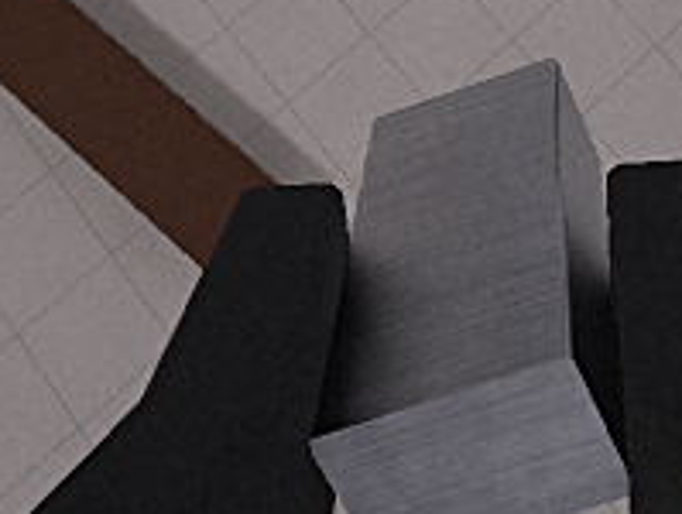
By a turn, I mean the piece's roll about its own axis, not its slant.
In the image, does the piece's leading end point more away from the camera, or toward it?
away

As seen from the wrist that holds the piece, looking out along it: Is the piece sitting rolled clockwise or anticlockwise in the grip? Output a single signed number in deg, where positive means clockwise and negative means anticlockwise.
-18
